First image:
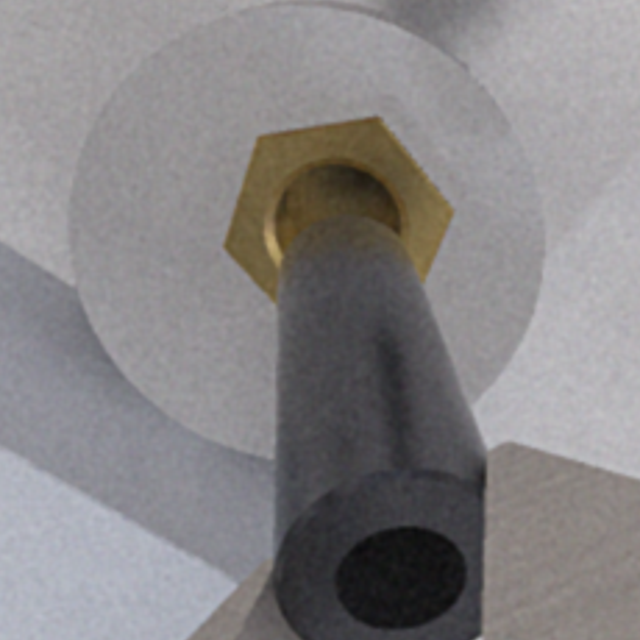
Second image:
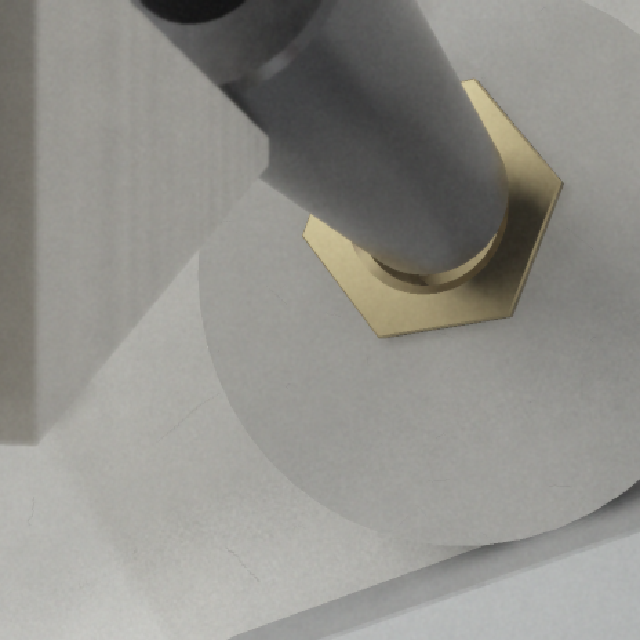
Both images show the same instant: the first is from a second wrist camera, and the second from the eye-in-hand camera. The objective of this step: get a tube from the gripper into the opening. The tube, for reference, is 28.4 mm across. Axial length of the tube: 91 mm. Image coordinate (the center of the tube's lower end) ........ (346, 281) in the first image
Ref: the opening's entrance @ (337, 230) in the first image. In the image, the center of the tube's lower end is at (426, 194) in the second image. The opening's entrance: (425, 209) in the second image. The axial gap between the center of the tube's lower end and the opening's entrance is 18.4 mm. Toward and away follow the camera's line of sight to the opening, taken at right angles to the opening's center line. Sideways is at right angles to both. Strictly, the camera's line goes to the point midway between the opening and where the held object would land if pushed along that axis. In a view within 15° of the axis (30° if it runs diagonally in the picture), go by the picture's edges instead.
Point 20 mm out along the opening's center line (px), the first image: (331, 259)
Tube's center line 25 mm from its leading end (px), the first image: (356, 332)
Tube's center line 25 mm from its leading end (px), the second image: (389, 153)
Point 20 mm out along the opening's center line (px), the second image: (390, 193)
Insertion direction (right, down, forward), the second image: [0.35, 0.00, 0.94]
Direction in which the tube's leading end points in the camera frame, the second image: [0.27, 0.09, 0.96]
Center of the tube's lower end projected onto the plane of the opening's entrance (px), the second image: (455, 209)
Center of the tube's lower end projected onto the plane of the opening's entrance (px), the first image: (350, 253)

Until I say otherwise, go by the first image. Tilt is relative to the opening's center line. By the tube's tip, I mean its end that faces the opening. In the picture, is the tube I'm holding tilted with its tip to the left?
Yes

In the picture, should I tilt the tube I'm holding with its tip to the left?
No

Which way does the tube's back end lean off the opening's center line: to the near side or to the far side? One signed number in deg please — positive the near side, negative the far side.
0

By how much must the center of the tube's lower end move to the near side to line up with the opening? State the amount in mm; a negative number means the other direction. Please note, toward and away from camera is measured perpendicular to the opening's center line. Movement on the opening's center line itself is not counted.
+4.7

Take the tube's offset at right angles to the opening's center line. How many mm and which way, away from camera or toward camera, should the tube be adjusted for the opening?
4.7 mm toward the camera.
